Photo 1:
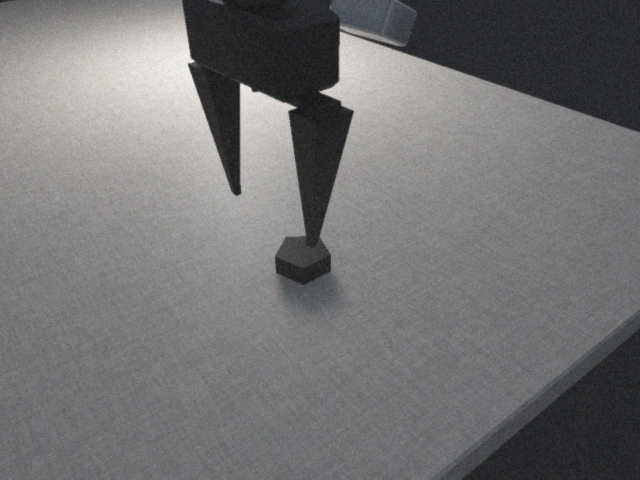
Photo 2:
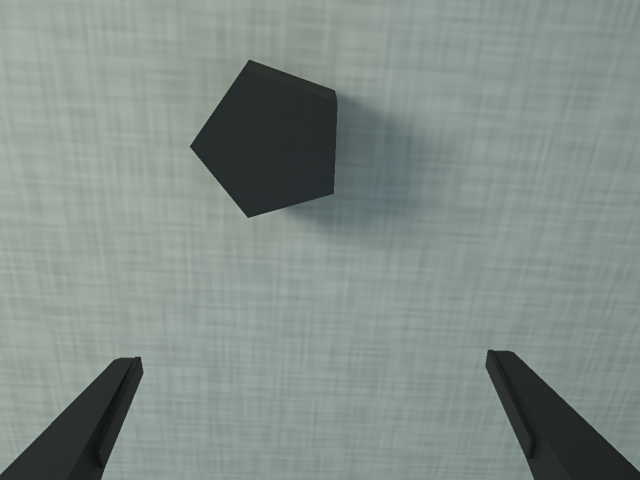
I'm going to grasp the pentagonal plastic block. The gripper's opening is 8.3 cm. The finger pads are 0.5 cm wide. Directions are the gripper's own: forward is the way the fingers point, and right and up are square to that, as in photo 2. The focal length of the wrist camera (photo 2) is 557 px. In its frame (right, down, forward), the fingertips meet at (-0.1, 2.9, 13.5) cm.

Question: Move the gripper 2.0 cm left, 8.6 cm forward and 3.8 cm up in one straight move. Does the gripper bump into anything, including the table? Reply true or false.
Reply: true

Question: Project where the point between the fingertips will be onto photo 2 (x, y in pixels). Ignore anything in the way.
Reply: (255, 119)

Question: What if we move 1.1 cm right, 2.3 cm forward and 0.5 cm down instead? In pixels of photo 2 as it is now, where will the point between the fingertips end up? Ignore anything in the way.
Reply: (354, 323)

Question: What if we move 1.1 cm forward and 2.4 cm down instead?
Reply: (315, 405)

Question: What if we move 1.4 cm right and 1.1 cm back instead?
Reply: (379, 390)

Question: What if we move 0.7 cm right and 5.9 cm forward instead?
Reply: (334, 250)
